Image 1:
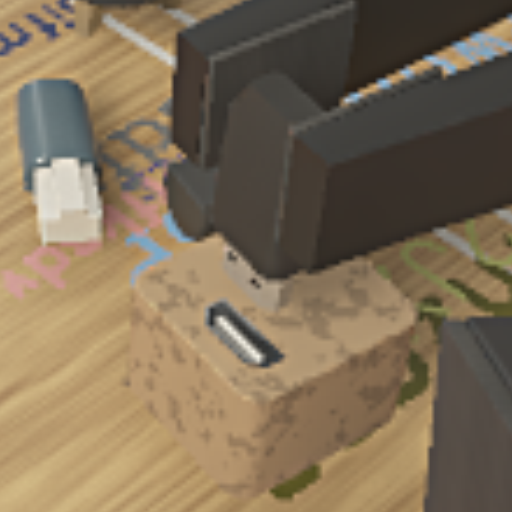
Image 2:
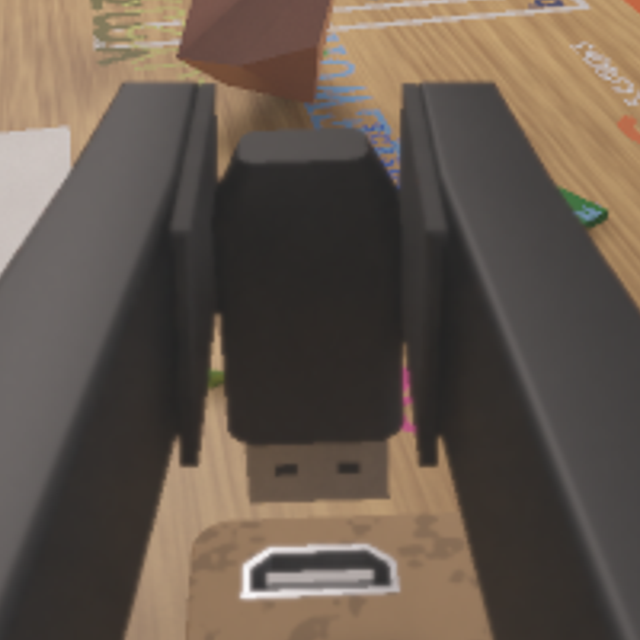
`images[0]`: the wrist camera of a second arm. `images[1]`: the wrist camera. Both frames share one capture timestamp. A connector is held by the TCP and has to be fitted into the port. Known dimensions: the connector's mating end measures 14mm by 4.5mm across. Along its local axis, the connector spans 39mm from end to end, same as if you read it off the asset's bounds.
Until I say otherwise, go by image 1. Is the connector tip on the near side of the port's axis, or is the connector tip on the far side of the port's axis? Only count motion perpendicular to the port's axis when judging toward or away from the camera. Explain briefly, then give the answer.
Image 1: tip at (250, 283), port at (239, 335)
Image 2: tip at (319, 486), port at (319, 570)
Let g be the gap along the axis, d the offset away from image 1's camera, and s the offset to the right in image 1
s ≈ 0.6 mm
In image 1 it looks 8.5 mm out along the axis: 0.68 g + 0.73 d = 8.5
In image 2 it looks 7.7 mm out along the axis: 0.71 g - 0.48 d - 0.51 s = 7.7
Solving: g = 11.7 mm, d = 0.7 mm
Final answer: Far side
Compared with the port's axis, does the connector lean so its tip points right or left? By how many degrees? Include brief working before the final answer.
Tip at (250, 283)
30 mm back along its center line: (278, 144)
If it were straight, that would be at (271, 142)
The difference has a component of 6.8 px right
At about 6.8 px/mm, that's 6.8 / 6.8 = 1.0 mm
Its top leans asin(1.0 / 30) = 2° that way, so its tip points left
Final answer: Left, 2°
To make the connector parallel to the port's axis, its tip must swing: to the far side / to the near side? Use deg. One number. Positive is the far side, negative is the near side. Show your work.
If it were straight, the connector would be seen about 45° from end-on
It's seen about 45° from end-on
Its top leans 45 - 45 = 0°
Final answer: 0
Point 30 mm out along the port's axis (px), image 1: (258, 202)
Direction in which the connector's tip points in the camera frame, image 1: [-0.03, 0.73, 0.68]
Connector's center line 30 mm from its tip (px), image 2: (306, 231)
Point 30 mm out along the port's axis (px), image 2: (316, 328)
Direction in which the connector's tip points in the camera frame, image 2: [0.04, 0.93, 0.36]
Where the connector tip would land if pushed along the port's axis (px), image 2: (320, 577)
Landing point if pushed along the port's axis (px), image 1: (243, 332)
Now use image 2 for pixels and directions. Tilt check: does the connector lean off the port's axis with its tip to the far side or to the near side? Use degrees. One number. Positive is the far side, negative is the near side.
1
